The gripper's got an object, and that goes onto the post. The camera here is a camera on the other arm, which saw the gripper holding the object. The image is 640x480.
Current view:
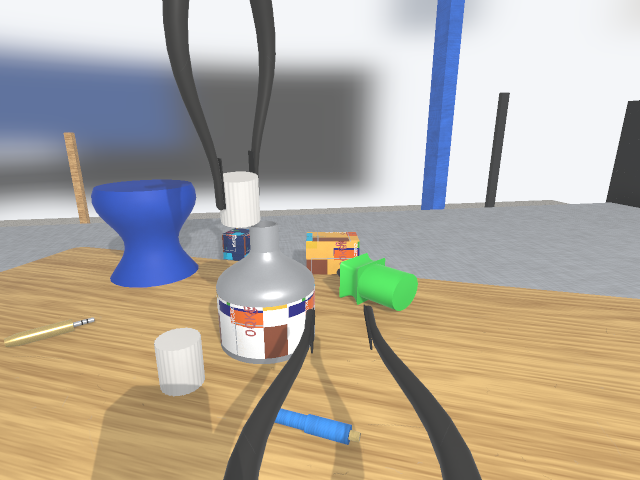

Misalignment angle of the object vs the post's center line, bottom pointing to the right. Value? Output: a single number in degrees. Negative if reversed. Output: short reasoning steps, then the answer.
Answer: Bottom at (240, 220)
20 mm back along its center line: (238, 190)
If it were straight, that would be at (239, 189)
The difference has a component of 0.3 px to the left
At about 1.62 px/mm, that's 0.3 / 1.62 = 0.2 mm
Its top leans asin(0.2 / 20) = 1° that way, so its bottom points to the right
=> 1
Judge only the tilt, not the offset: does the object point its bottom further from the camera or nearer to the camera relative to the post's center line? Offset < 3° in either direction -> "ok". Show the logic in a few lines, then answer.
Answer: If it were straight, the object would be seen about 77° from end-on
It's seen about 68° from end-on
Its top leans 77 - 68 = 9° nearer to the camera, so its bottom points further from the camera
=> Further
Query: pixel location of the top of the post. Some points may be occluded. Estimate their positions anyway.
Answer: (263, 223)
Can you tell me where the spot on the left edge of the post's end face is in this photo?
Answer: (249, 224)
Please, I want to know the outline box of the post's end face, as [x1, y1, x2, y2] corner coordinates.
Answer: [249, 220, 278, 227]
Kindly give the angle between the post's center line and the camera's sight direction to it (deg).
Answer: 76°
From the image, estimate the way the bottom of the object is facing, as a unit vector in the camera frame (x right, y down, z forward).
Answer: [-0.02, 0.90, 0.43]
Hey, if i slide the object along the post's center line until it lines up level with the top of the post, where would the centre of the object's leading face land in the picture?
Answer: (241, 225)
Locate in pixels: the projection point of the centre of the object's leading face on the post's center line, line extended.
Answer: (263, 218)
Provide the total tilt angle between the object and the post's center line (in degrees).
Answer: 9°
